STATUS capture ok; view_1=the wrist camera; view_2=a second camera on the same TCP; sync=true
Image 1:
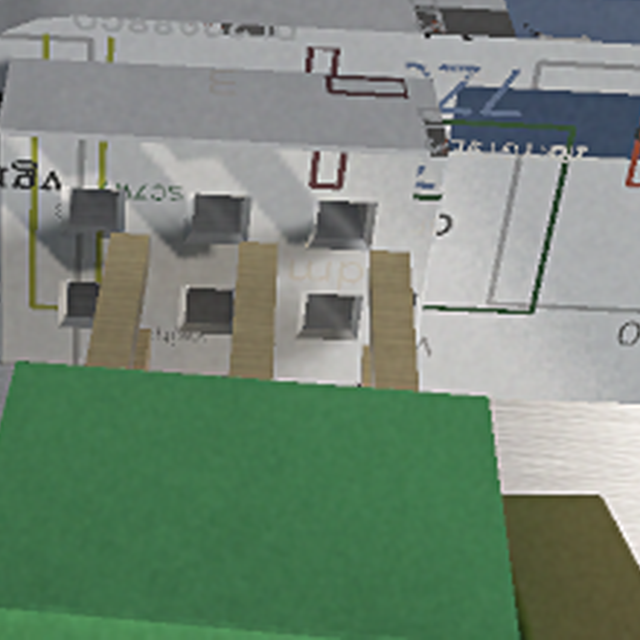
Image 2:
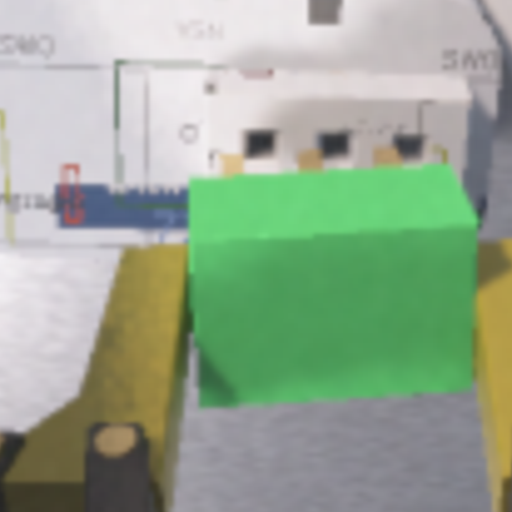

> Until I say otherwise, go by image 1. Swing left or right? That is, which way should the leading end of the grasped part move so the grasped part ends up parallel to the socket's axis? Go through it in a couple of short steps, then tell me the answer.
Leading end at (256, 304)
30 mm back along its center line: (238, 596)
If it were straight, that would be at (272, 597)
The difference has a component of 33.4 px left
At about 13.15 px/mm, that's 33.4 / 13.15 = 2.5 mm
Its tail end leans asin(2.5 / 30) = 5° that way, so its leading end points right
So: Left
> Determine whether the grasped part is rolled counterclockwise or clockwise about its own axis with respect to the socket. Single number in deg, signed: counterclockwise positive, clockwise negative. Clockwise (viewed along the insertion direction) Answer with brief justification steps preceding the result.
Across its leading end, its midline runs from (112, 294) to (403, 315)
Matched to the socket, that would run from (112, 288) to (402, 320)
So it's rolled about 3° counterclockwise
So: 3
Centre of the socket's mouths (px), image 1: (213, 266)
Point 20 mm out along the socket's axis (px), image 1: (216, 434)
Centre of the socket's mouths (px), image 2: (334, 184)
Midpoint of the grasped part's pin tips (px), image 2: (309, 196)
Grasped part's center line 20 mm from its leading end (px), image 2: (321, 249)
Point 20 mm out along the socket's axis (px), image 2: (336, 236)
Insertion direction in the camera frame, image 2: [-0.01, -0.40, 0.92]
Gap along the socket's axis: 4.9 mm
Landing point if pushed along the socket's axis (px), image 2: (309, 184)
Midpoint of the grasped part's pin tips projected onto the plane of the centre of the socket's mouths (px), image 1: (254, 267)
